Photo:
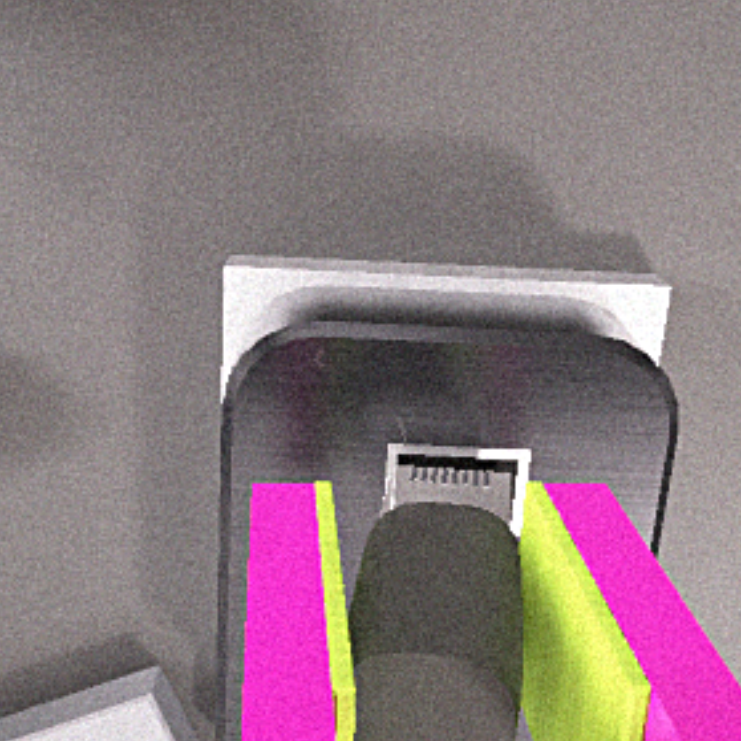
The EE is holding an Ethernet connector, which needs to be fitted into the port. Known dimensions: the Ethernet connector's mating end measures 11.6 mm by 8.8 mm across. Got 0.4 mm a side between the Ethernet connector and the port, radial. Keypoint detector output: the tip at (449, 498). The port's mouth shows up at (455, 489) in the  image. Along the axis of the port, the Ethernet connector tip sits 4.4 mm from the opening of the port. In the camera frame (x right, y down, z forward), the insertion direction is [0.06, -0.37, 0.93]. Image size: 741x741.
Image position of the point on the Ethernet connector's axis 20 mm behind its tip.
(438, 595)
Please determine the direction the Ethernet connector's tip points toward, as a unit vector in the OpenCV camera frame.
[0.18, -0.40, 0.90]
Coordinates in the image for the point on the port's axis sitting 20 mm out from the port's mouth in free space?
(473, 574)
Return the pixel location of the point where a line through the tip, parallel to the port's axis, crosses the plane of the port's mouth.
(446, 482)
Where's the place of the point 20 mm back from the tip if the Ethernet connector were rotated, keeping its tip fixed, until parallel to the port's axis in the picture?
(468, 589)
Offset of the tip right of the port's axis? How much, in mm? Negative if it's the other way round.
-0.7
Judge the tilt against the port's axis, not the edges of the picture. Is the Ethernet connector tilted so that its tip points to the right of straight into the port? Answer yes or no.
yes
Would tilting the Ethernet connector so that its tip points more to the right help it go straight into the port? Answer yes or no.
no
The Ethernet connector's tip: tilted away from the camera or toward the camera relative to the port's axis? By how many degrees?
0°
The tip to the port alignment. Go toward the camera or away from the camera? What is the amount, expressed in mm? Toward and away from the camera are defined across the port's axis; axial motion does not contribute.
away, 1.0 mm
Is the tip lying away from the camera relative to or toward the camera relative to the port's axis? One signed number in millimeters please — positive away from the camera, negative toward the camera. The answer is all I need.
-1.0
